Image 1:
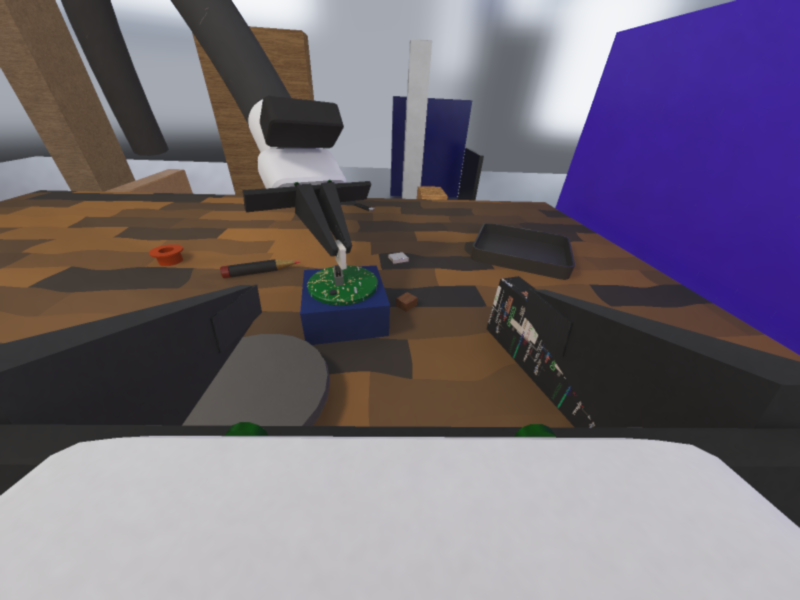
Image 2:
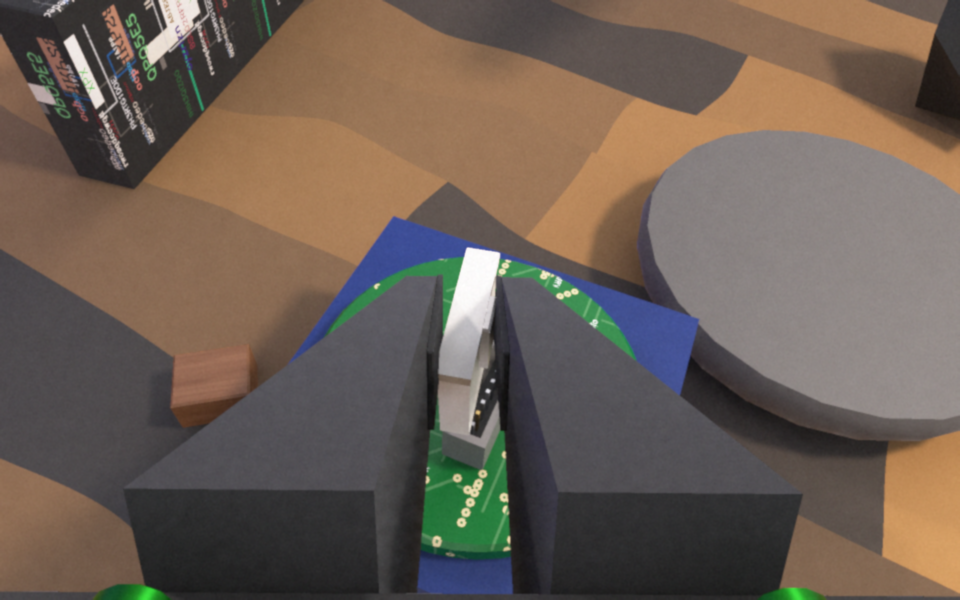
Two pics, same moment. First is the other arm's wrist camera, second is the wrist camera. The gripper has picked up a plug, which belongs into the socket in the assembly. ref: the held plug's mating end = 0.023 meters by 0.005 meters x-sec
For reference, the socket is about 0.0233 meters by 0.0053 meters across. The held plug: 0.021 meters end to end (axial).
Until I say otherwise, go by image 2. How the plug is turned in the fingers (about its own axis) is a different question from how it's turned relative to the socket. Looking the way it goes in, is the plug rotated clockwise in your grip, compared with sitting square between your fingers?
Yes
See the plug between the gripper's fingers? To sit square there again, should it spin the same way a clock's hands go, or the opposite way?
It should spin the opposite way to a clock's hands, by 11°.
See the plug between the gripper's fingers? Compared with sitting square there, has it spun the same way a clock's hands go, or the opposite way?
It has spun the same way as a clock's hands, by 11°.
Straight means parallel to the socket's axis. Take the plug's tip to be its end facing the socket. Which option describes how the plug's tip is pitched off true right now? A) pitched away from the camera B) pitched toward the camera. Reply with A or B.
A
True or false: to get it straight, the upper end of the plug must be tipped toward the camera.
False
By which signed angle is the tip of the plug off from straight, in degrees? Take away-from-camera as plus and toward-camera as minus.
+2°
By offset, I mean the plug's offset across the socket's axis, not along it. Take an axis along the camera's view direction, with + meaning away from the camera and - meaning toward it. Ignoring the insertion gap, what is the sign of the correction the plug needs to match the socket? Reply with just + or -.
+
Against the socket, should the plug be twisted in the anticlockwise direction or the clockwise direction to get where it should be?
clockwise
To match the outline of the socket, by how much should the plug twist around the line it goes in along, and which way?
Clockwise, 12°.
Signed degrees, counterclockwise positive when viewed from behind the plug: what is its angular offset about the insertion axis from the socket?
+12
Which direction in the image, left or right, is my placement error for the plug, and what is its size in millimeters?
Left, 4.3 mm
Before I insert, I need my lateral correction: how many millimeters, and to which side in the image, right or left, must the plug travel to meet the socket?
4.3 mm, right
